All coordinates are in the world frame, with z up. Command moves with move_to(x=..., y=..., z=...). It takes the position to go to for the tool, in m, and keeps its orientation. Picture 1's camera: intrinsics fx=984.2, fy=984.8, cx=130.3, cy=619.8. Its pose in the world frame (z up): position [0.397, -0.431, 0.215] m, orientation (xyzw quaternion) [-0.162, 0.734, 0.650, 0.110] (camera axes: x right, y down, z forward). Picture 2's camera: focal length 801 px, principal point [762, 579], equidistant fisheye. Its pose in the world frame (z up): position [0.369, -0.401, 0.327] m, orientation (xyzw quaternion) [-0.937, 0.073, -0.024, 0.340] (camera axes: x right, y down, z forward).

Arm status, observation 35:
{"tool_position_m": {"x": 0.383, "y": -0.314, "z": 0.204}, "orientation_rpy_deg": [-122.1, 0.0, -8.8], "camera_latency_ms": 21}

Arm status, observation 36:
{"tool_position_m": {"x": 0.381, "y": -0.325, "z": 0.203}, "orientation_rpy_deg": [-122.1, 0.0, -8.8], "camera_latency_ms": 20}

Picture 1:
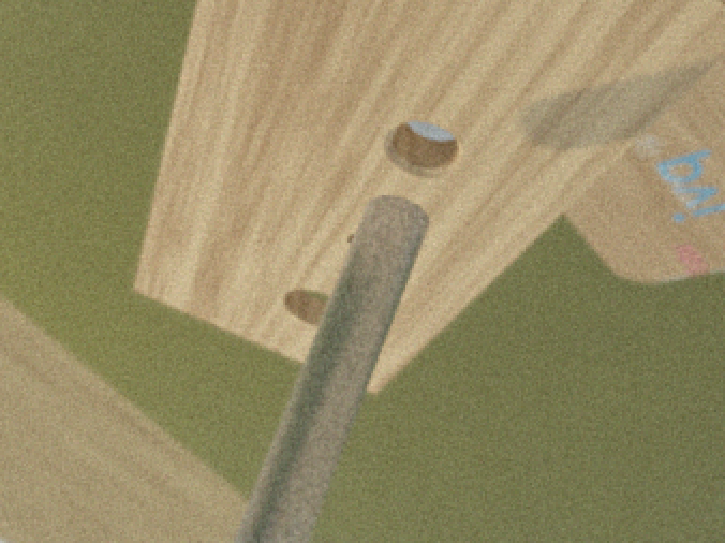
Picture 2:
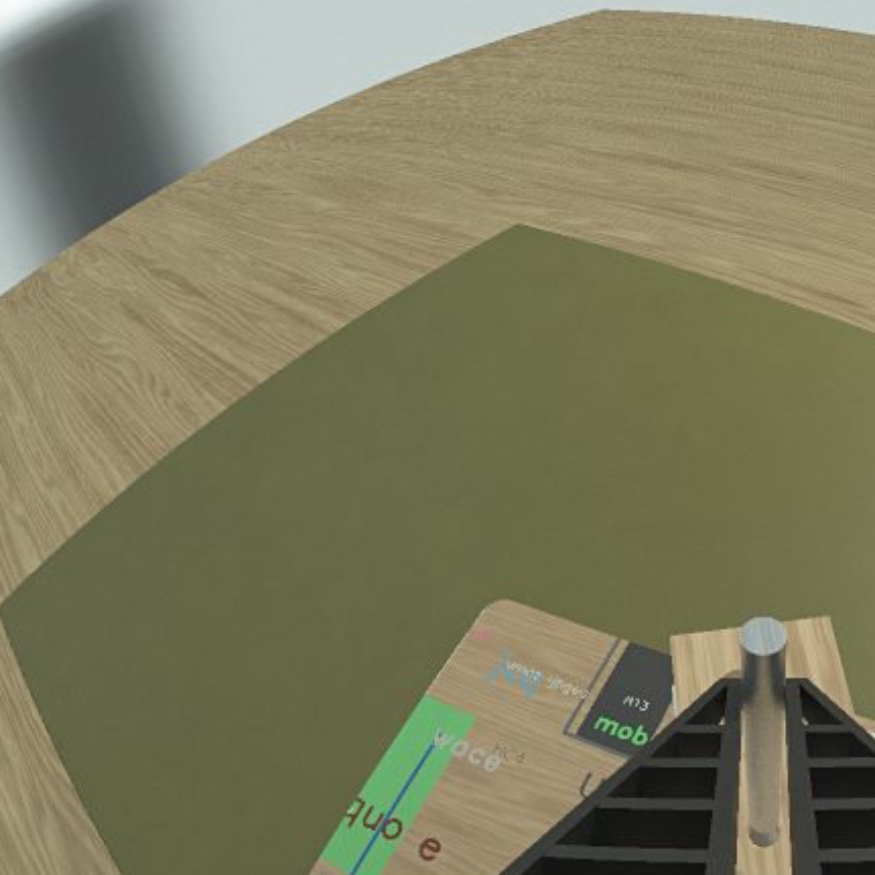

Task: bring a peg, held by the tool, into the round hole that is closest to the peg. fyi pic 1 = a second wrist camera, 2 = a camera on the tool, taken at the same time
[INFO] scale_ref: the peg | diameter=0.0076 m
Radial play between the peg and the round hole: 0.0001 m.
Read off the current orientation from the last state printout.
[-122.1, 0.0, -8.8]
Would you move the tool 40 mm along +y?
move_to(x=0.381, y=-0.285, z=0.203)
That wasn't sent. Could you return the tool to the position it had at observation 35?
move_to(x=0.383, y=-0.314, z=0.204)
